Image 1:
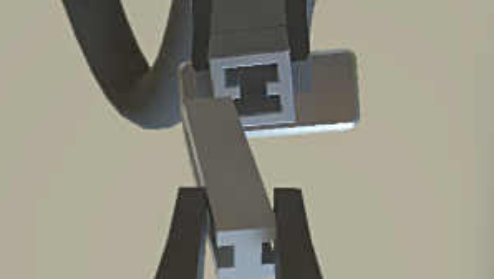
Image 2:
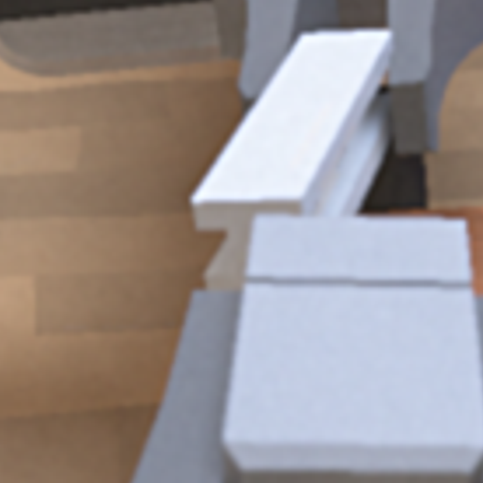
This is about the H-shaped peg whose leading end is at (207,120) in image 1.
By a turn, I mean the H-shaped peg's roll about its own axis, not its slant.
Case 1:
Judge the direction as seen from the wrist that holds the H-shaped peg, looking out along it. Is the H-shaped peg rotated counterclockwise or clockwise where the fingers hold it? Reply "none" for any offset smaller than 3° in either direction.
none
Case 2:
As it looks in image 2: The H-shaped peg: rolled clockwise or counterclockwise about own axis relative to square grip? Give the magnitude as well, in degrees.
0°
